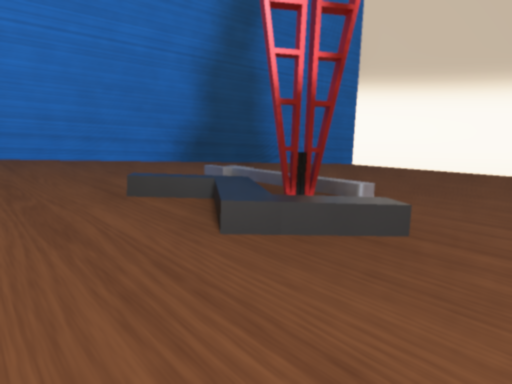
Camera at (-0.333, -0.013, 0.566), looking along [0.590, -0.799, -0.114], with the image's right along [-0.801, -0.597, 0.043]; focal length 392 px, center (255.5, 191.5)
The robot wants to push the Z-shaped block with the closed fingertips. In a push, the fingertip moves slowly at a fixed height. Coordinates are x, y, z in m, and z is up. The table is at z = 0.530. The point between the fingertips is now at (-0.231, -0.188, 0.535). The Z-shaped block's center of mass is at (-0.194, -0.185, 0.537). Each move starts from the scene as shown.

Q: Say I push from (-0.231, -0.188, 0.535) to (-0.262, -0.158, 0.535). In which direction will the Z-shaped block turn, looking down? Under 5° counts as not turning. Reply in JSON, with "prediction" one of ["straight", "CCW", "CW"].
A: {"prediction": "CW"}

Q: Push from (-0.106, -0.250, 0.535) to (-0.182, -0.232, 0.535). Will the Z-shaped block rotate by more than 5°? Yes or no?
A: Yes

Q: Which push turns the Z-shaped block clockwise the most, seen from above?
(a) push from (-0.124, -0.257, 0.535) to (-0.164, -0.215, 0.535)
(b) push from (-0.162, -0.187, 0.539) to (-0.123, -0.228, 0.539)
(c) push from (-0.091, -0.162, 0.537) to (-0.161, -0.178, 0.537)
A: (b)

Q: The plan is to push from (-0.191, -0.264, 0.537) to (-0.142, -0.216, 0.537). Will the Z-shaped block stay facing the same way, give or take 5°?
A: No.

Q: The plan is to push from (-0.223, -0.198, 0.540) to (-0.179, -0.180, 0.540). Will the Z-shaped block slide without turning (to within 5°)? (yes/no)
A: yes

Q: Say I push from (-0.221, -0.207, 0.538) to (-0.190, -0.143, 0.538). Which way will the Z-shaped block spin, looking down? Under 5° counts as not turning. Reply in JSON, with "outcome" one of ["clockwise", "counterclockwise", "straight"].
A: {"outcome": "clockwise"}

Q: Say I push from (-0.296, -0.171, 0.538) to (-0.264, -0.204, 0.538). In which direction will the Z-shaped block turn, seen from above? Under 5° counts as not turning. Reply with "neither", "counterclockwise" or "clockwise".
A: counterclockwise

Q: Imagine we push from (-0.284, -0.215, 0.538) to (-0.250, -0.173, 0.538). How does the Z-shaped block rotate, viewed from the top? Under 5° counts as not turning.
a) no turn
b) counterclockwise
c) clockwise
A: c

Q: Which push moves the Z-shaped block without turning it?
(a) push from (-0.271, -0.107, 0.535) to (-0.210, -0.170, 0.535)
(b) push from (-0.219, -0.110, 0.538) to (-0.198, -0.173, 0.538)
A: (a)
